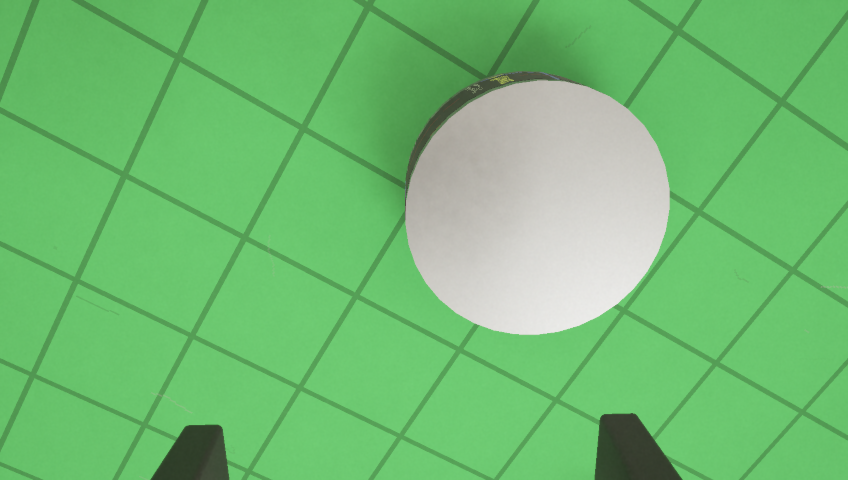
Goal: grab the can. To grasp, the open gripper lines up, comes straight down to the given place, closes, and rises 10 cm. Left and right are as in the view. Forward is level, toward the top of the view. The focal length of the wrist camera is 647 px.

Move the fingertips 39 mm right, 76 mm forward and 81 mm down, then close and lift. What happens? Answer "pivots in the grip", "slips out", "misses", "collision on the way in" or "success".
slips out

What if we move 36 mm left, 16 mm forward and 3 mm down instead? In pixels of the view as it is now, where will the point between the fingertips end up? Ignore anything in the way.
(264, 396)

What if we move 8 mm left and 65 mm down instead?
(388, 334)
